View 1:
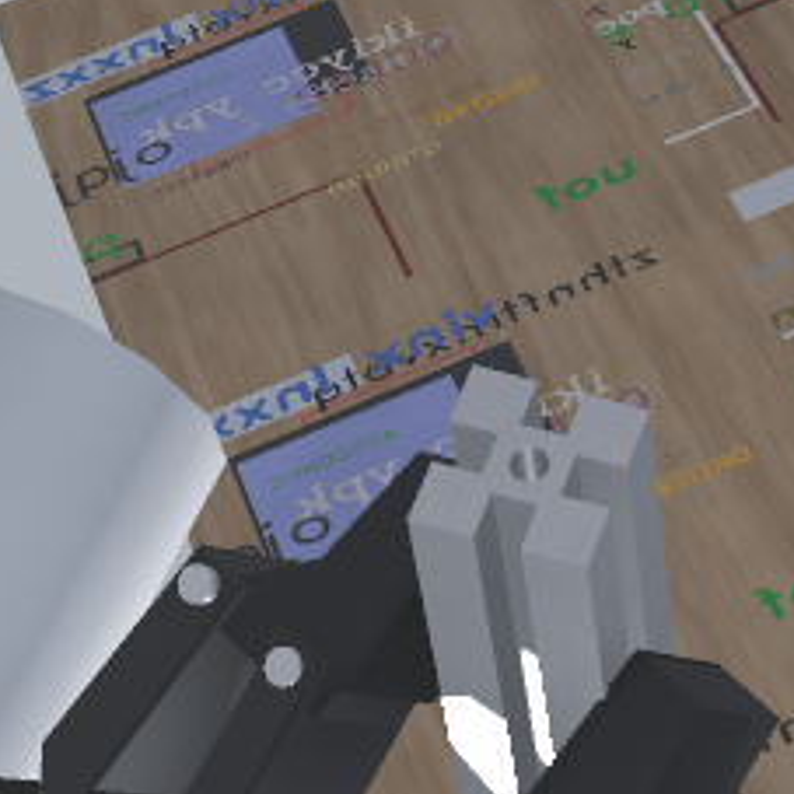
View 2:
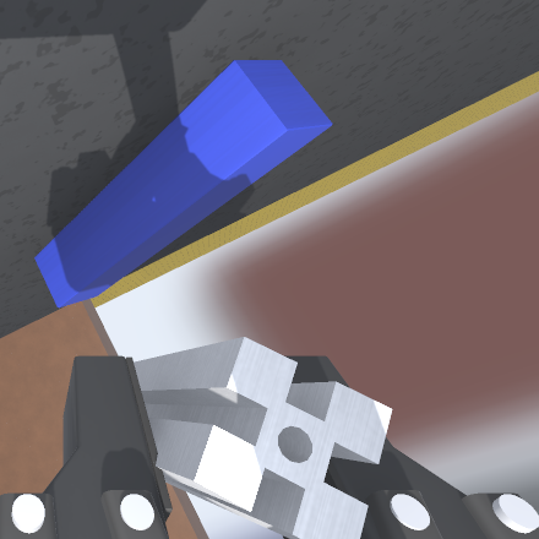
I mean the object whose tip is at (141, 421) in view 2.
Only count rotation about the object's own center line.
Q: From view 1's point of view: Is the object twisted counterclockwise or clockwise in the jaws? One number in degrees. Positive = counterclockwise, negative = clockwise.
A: 28
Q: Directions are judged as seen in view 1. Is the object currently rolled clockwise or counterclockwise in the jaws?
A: counterclockwise
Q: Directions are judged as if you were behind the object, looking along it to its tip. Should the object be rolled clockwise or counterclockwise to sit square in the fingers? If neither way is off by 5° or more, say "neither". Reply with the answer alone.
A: counterclockwise
